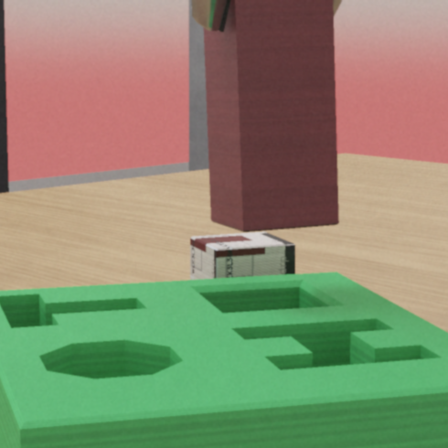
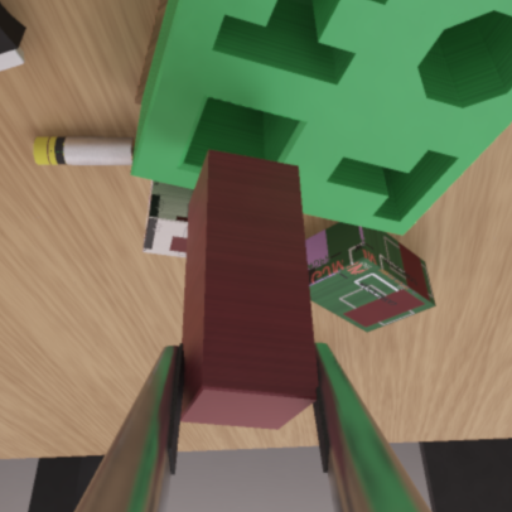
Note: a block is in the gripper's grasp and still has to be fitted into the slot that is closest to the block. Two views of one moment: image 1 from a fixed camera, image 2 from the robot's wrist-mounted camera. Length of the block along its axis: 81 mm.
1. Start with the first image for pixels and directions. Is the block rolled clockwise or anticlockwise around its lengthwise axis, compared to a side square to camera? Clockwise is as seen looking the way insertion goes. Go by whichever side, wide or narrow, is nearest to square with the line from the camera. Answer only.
anticlockwise
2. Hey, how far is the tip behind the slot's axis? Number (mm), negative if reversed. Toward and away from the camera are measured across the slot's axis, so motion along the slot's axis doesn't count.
-4
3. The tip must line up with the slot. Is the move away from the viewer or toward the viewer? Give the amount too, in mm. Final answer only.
away, 4 mm
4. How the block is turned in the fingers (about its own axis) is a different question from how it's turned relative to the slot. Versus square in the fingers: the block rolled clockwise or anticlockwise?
clockwise
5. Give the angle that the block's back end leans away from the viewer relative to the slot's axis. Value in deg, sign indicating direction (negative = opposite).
2.5
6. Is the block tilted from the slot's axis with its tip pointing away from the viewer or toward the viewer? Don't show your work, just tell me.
toward
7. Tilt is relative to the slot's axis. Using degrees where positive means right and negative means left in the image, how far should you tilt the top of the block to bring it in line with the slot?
2.4°
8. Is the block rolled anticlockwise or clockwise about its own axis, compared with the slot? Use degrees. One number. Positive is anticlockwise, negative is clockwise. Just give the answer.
2.8
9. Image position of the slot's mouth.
[265, 295]
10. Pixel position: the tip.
[273, 223]
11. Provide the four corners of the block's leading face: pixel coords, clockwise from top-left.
[213, 222], [299, 215], [336, 225], [244, 232]
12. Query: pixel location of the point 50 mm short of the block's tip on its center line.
[268, 67]
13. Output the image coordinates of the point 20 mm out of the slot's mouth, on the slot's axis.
[265, 235]
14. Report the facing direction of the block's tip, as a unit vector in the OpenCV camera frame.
[0.04, 0.99, 0.13]
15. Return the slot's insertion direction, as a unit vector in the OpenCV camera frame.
[0.00, 0.99, 0.17]
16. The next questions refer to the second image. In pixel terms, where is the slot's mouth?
[239, 146]
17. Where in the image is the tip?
[241, 184]
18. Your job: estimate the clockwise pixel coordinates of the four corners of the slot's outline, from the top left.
[207, 100], [300, 124], [265, 185], [182, 166]
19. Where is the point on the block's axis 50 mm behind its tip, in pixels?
[243, 310]
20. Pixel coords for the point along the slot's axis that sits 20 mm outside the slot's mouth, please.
[239, 184]
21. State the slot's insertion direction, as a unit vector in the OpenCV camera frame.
[0.02, -0.79, 0.61]
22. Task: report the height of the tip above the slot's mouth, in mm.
25 mm
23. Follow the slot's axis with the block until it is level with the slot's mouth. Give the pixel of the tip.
[240, 137]
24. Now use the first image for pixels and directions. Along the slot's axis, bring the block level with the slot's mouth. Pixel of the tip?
[272, 298]
